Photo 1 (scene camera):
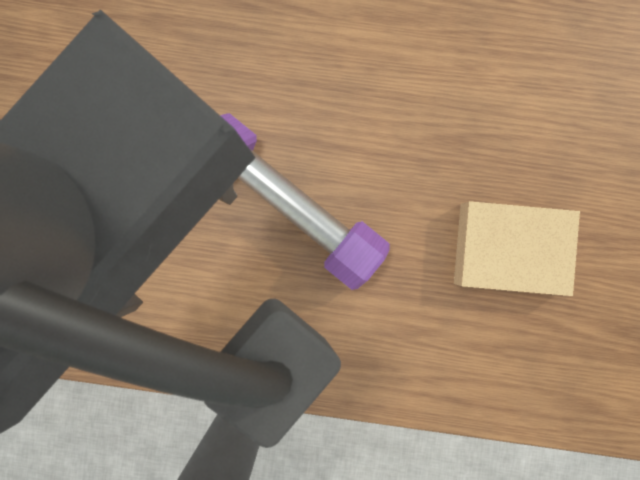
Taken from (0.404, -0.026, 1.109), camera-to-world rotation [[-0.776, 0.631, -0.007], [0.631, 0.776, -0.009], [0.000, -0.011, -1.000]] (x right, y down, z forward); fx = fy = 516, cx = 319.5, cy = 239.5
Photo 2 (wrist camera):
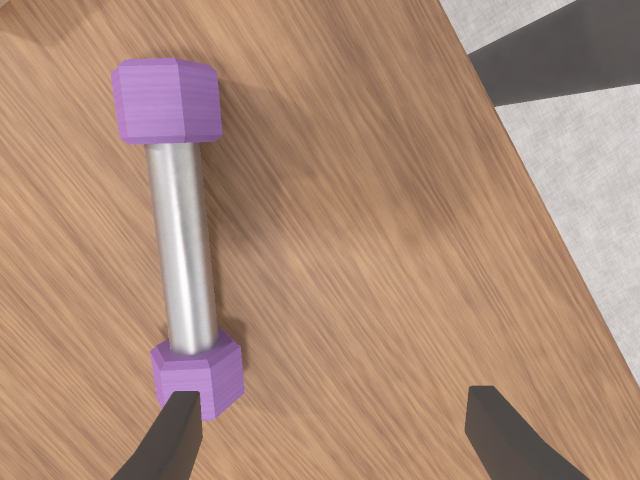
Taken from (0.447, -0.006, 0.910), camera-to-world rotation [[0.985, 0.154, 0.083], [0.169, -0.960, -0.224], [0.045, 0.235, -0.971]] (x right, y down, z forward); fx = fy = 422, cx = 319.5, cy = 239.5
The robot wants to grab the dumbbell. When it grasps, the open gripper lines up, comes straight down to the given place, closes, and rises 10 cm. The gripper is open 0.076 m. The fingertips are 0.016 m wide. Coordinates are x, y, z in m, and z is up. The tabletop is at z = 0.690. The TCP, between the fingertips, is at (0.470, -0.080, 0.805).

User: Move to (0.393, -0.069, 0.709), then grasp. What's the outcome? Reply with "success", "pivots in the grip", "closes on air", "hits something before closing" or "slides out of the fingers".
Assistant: success

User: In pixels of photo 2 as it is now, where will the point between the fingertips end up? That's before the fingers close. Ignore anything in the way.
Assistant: (168, 248)

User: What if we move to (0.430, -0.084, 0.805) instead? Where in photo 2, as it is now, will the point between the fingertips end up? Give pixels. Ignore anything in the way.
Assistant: (193, 407)

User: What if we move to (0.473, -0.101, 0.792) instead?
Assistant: (331, 443)
